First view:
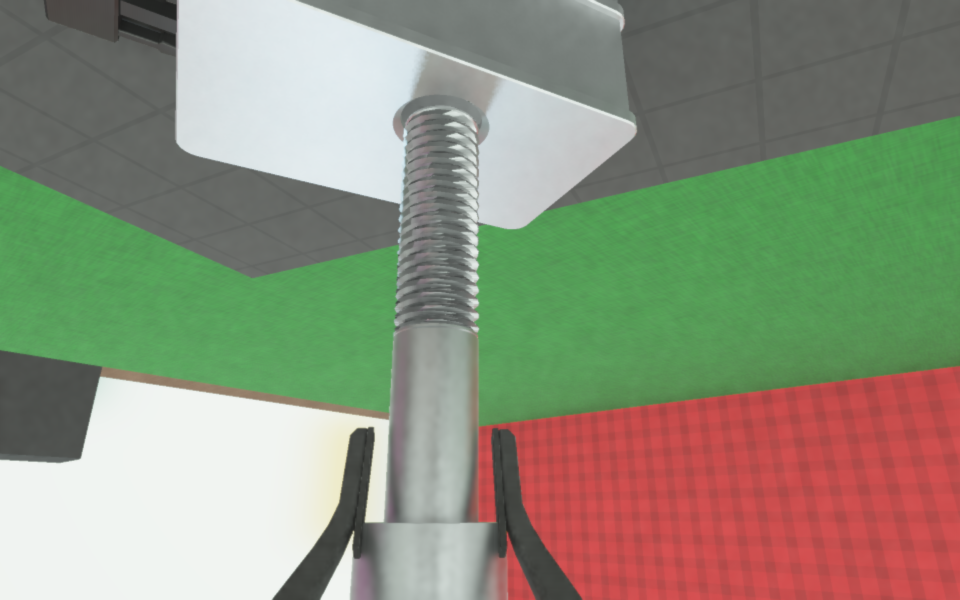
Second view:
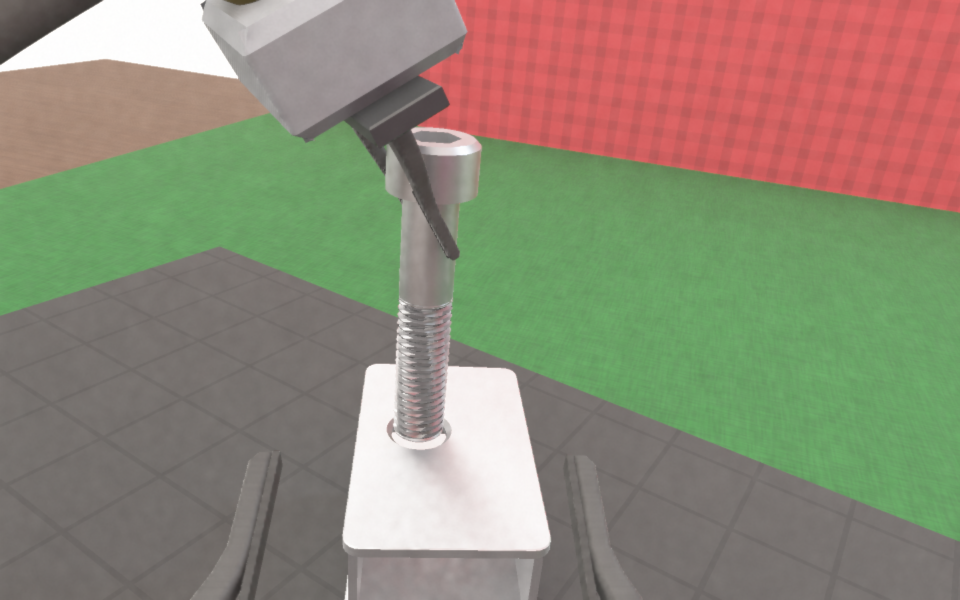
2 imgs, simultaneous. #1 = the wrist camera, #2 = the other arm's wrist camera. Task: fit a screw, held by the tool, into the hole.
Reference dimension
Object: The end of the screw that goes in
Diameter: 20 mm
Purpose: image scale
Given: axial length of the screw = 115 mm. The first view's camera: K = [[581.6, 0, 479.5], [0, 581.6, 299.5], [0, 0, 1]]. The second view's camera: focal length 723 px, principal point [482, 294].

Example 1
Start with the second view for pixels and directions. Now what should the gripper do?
It's lined up and straight, so slide it straight in.
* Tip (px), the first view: [441, 127]
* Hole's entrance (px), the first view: [441, 127]
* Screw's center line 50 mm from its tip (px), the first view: [437, 306]
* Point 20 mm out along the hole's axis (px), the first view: [439, 193]
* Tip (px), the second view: [418, 428]
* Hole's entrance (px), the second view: [419, 429]
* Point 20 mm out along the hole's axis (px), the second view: [421, 386]
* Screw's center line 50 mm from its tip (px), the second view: [424, 314]
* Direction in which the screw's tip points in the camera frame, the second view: [-0.08, 0.90, 0.42]
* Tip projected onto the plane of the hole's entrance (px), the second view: [418, 429]
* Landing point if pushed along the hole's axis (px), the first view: [441, 126]
